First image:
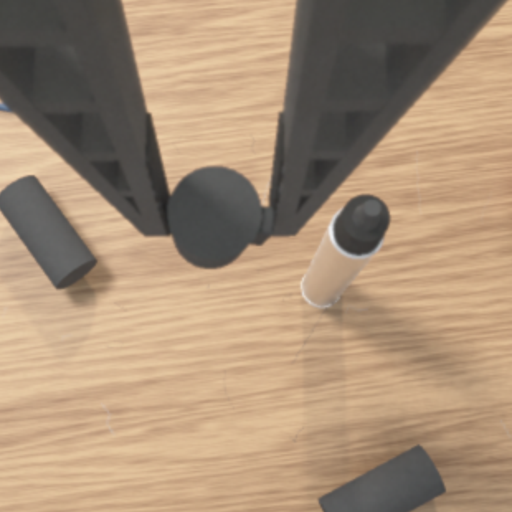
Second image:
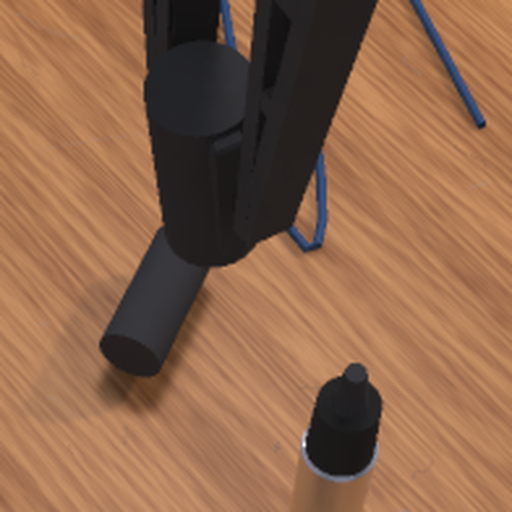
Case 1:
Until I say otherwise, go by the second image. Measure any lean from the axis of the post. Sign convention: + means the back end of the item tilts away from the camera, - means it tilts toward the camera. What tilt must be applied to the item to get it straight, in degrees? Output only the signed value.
+6.4
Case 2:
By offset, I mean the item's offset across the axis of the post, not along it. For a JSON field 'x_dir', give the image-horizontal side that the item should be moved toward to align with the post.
right
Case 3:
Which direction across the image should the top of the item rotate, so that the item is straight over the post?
Right
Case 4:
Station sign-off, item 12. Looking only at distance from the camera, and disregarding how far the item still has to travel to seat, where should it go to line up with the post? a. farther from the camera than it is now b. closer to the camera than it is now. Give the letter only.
b
